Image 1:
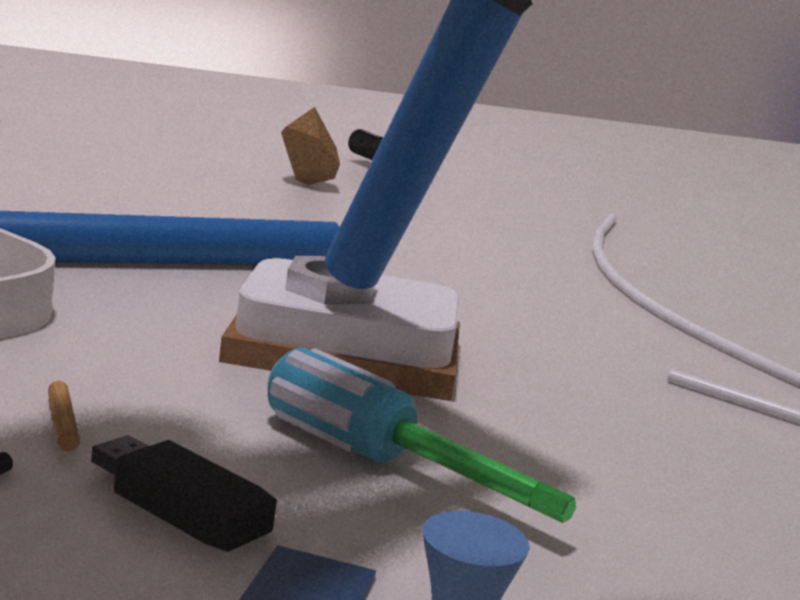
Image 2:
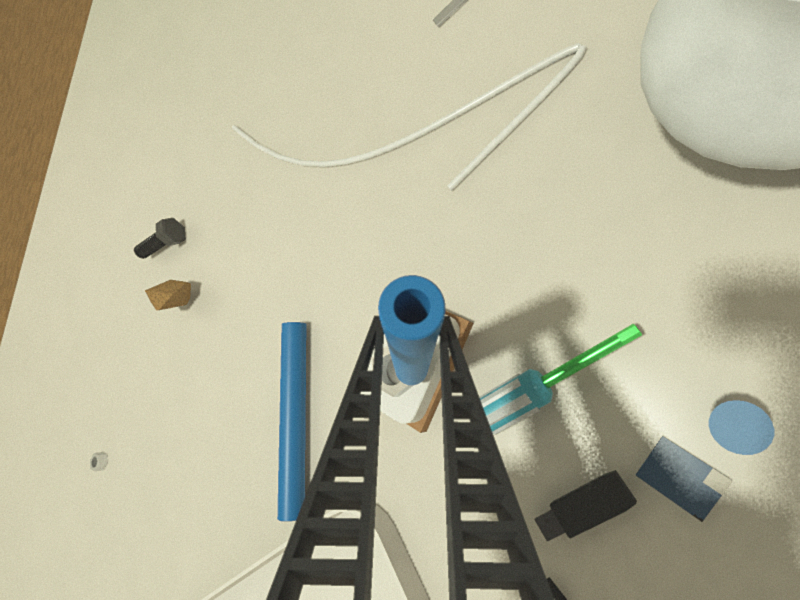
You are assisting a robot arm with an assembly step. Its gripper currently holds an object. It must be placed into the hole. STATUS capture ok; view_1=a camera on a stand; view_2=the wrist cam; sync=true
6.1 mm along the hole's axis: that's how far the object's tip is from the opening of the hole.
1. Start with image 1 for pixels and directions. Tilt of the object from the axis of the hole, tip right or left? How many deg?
Left, 14 degrees

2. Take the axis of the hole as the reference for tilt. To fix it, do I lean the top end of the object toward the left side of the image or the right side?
Left side

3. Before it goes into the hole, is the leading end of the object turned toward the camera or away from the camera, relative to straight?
away

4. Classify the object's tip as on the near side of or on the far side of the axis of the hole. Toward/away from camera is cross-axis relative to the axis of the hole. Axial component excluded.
Near side

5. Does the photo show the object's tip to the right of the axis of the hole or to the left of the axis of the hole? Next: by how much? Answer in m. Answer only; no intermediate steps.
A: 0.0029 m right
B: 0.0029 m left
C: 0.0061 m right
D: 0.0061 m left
C

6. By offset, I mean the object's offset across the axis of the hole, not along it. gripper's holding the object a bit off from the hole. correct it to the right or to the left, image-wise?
to the left

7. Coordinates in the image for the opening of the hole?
(333, 269)

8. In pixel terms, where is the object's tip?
(352, 267)

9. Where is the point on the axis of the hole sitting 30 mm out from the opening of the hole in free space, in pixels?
(345, 182)

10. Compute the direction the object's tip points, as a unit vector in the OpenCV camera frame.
[-0.38, 0.67, 0.64]

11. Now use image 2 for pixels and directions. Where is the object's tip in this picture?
(411, 369)

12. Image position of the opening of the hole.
(391, 369)

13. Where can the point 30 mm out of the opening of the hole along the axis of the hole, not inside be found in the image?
(363, 367)

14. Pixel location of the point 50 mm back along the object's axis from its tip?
(411, 355)

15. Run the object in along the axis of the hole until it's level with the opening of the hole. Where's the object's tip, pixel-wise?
(416, 369)

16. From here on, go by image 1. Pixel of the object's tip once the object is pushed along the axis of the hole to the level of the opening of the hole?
(350, 285)
